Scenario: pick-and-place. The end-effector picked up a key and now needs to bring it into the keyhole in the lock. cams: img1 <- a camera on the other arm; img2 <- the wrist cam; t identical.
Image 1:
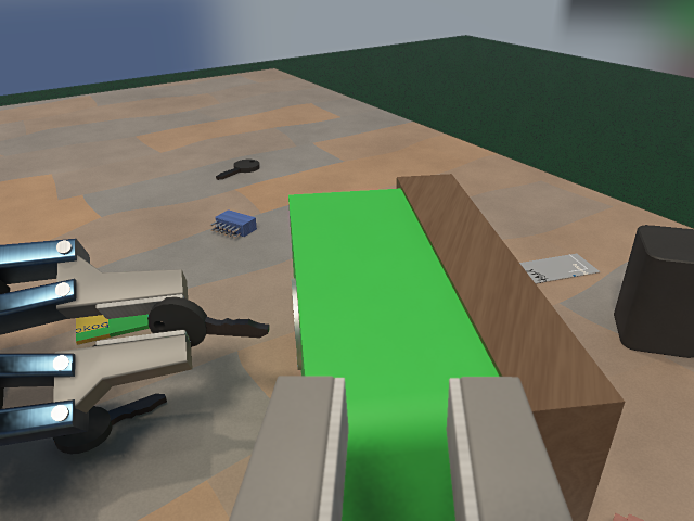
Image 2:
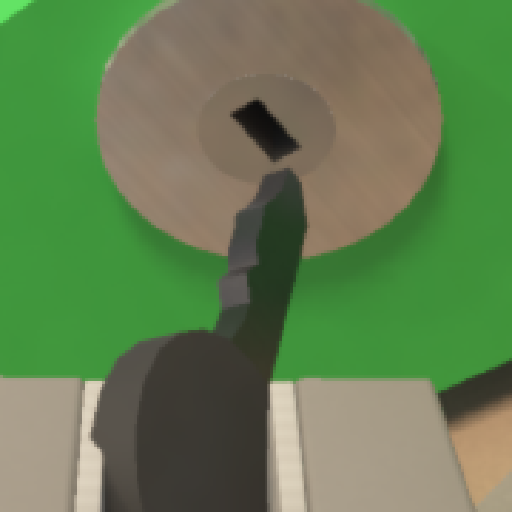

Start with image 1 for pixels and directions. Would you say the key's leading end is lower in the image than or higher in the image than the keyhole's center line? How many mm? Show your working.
Tip at (268, 329), keyhole at (294, 324)
Gap along the axis ≈ 8.6 mm
Pushed straight in, it lands at (294, 326)
Its miss has a component of 2.9 px toward the bottom of the picture
Scale that way ≈ 2.99 px/mm
Offset = 2.9 / 2.99 = 1.0 mm
=> lower, 1.0 mm
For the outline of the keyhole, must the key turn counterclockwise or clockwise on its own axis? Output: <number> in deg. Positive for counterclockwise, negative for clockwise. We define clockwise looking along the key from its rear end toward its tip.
6
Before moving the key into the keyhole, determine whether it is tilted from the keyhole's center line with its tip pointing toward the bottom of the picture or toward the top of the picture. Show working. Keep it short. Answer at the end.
Tip at (268, 329)
30 mm back along its center line: (180, 323)
If it were straight, that would be at (176, 336)
The difference has a component of 13.4 px toward the top of the picture
At about 3.03 px/mm, that's 13.4 / 3.03 = 4.4 mm
Its rear end leans asin(4.4 / 30) = 8° that way, so its tip points toward the bottom of the picture
=> down
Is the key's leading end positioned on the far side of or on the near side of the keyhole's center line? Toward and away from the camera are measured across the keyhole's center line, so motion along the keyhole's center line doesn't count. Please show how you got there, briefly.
Image 1: tip at (268, 329), keyhole at (294, 324)
Image 2: tip at (282, 178), keyhole at (265, 130)
Let g be the gap along the axis, d the offset away from image 1's camera, and s the offset downward in image 1
s ≈ 1.0 mm
In image 1 it looks 8.6 mm out along the axis: 1.0 g = 8.6
In image 2 it looks 4.0 mm out along the axis: 0.58 g + 0.78 d + 0.25 s = 4.0
Solving: g = 8.6 mm, d = -1.6 mm
=> near side
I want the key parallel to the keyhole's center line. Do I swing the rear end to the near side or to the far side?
near side
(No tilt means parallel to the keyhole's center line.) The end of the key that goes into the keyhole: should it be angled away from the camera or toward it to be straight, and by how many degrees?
Away from the camera, 8°
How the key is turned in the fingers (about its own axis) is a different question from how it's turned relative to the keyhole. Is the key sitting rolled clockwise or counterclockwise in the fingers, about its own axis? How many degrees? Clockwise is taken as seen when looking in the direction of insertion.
counterclockwise, 32°
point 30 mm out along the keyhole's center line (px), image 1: (203, 331)
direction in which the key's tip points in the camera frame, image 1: [1.00, 0.06, -0.04]
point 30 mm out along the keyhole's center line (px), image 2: (265, 373)
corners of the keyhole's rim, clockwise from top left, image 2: (229, 113), (257, 96), (302, 147), (273, 163)
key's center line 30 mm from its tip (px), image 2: (203, 473)
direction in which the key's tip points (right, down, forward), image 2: [0.28, -0.63, 0.73]
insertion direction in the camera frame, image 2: [0.11, -0.57, 0.82]
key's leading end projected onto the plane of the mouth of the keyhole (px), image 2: (281, 120)
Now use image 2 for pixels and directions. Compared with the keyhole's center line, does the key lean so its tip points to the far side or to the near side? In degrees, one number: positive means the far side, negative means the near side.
-5
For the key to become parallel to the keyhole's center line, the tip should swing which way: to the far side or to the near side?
far side
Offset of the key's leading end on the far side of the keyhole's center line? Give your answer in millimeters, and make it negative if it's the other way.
-1.1
